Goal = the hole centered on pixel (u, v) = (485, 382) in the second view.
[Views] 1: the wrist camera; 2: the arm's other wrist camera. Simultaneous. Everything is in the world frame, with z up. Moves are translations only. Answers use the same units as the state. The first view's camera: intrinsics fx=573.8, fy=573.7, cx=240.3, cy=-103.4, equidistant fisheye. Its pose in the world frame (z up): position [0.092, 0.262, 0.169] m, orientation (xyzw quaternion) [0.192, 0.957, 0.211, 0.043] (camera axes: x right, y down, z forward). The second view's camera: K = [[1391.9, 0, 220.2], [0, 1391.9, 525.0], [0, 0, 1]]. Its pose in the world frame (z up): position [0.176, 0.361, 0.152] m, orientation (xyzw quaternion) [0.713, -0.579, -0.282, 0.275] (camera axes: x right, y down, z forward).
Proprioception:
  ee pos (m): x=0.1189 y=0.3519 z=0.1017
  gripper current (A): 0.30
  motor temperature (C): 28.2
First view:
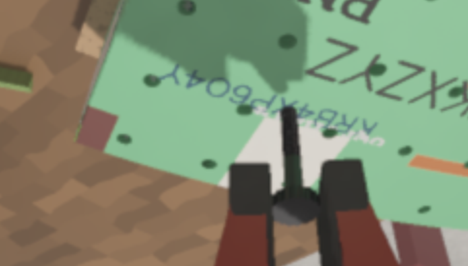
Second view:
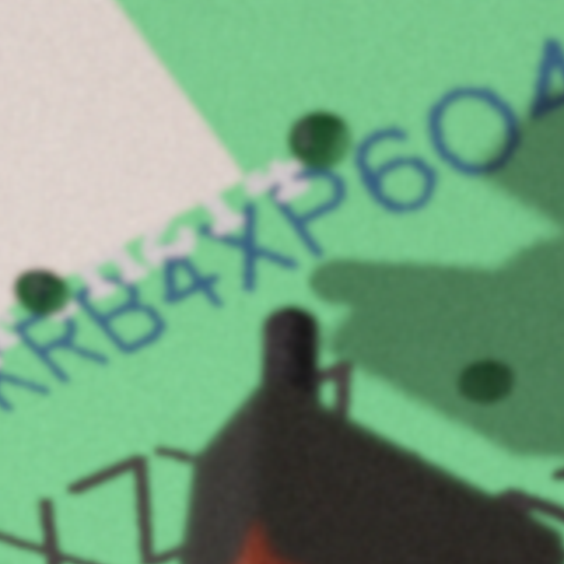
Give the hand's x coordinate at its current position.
0.1189

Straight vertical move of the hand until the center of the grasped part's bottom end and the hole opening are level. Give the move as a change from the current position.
x=0.0000 y=0.0000 z=-0.0051

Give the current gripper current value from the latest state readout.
0.30 A
